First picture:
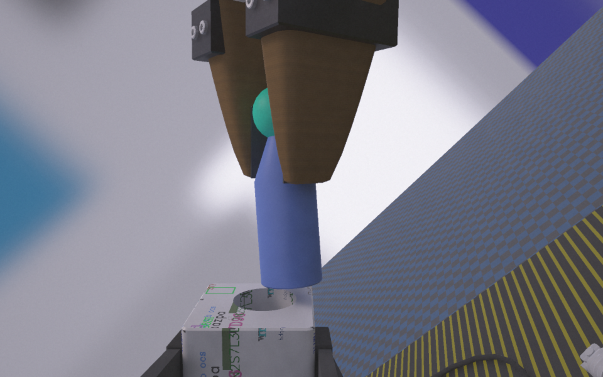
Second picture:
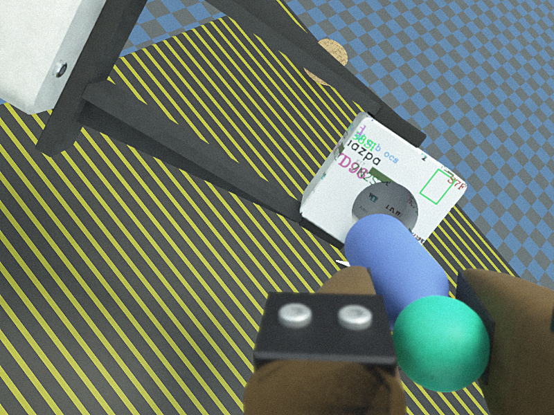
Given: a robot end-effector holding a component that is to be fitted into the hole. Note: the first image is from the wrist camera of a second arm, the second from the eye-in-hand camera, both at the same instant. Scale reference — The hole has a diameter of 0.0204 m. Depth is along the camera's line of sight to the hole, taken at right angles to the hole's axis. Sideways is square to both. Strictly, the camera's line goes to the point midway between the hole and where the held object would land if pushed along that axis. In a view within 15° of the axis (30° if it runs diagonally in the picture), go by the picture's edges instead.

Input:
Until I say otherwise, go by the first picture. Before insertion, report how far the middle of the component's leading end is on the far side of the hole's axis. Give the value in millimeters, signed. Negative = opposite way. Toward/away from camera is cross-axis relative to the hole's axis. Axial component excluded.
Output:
+2.3
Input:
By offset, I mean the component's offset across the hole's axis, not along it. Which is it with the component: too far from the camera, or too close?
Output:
Too far from the camera, 2.3 mm.
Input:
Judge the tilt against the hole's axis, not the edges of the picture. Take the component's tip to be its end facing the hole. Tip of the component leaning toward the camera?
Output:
Yes
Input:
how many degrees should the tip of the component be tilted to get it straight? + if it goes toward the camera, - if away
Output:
-6°
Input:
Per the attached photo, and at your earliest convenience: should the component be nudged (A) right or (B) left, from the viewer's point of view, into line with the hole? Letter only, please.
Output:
B
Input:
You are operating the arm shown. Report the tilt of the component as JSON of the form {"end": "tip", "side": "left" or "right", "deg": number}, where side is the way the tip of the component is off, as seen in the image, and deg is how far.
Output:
{"end": "tip", "side": "right", "deg": 4}
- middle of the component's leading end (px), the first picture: (291, 282)
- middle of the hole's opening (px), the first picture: (264, 298)
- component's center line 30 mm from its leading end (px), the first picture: (285, 190)
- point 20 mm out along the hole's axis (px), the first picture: (264, 238)
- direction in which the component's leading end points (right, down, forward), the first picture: [0.07, 1.00, 0.01]
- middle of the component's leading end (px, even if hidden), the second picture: (376, 244)
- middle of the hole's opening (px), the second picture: (384, 213)
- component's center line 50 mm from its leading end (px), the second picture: (430, 328)
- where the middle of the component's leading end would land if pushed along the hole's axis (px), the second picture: (375, 239)
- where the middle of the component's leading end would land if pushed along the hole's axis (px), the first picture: (291, 295)
